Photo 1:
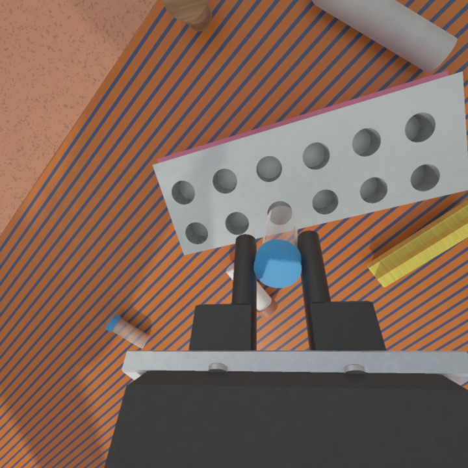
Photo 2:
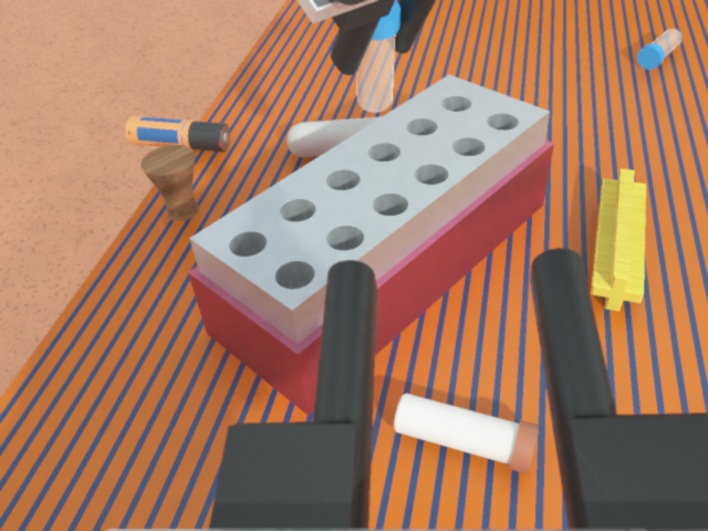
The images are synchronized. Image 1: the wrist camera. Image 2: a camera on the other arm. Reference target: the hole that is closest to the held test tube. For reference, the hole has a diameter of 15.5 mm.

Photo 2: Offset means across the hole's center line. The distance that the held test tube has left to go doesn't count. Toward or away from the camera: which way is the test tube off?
Away from the camera

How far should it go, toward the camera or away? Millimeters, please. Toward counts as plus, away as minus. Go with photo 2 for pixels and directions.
+7.2 mm

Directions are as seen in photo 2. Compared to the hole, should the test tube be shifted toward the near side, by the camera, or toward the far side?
Toward the near side, 7.2 mm.

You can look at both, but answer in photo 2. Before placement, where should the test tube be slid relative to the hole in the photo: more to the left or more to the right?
It should be slid more to the right.

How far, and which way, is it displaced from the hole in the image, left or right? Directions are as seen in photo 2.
5.1 mm left

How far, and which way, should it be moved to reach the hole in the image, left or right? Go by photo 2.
5.1 mm right

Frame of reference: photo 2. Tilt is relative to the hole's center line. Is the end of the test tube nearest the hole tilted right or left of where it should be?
left

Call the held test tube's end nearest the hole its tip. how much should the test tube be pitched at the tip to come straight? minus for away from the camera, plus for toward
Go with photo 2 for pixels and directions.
+12°
